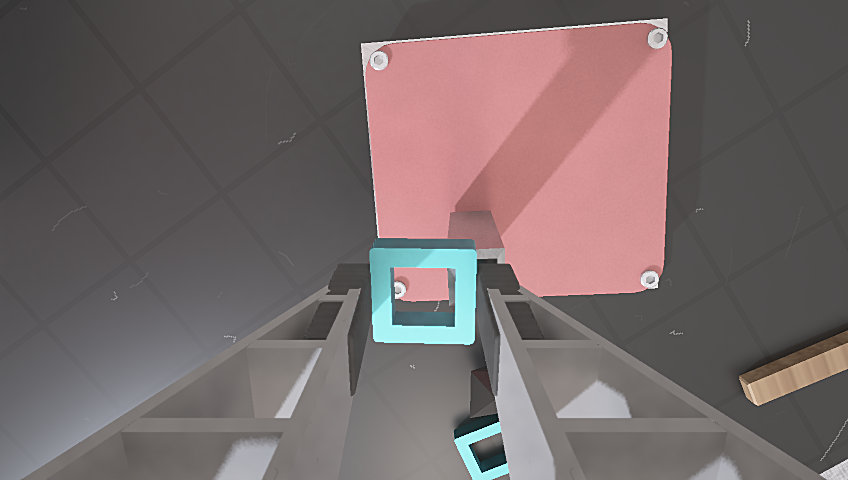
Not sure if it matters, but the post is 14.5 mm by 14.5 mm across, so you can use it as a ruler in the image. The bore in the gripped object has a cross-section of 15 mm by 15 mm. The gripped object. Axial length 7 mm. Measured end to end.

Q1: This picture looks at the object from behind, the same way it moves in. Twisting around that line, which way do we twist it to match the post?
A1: Counterclockwise.
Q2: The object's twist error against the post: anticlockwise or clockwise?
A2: The twist error is clockwise.
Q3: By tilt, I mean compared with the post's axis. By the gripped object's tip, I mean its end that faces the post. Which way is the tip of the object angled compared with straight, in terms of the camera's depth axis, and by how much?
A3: Toward the camera, 7°
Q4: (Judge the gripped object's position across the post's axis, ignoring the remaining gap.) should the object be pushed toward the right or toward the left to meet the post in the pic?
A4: toward the right
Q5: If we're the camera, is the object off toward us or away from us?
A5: away from us
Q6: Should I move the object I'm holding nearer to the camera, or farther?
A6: I should move it nearer.
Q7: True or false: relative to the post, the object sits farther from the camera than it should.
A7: True
